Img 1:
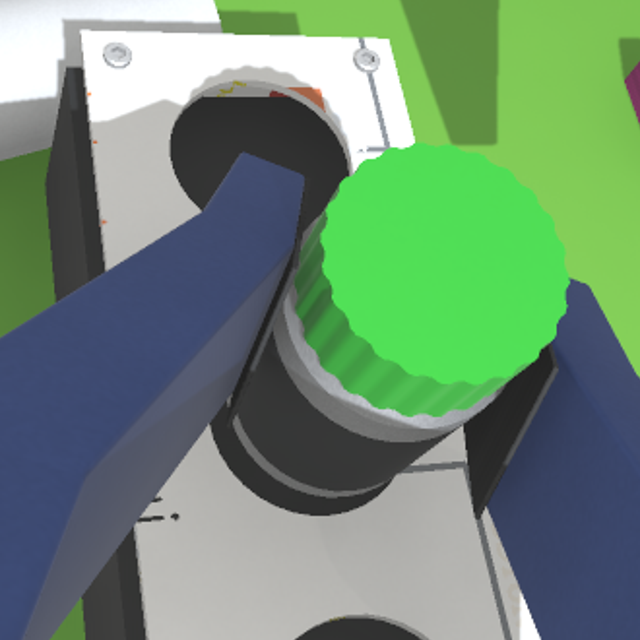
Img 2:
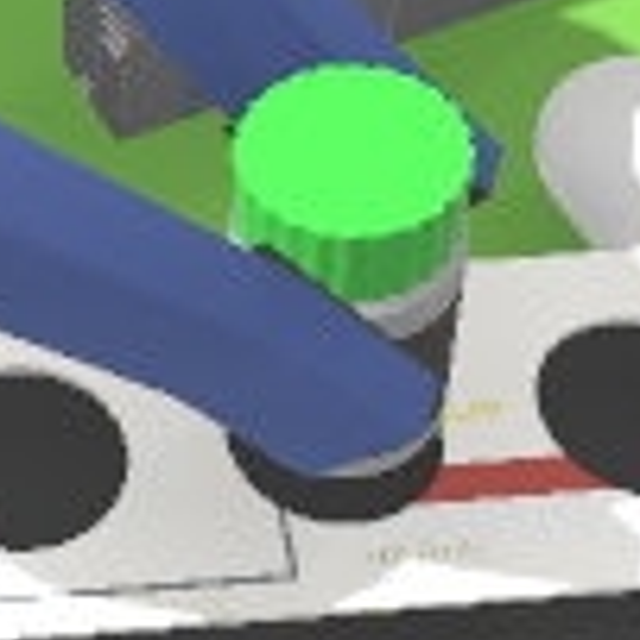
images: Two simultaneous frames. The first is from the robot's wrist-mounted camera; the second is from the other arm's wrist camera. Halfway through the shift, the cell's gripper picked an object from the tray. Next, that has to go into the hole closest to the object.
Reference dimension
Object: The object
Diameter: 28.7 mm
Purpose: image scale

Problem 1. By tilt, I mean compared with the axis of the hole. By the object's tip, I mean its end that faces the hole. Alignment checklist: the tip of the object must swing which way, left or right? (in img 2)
left
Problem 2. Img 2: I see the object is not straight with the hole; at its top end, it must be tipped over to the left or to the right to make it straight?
It must be tipped to the right.
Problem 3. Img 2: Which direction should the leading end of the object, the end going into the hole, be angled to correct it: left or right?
left
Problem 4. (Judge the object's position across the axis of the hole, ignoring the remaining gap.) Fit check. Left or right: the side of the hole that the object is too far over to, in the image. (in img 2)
Left
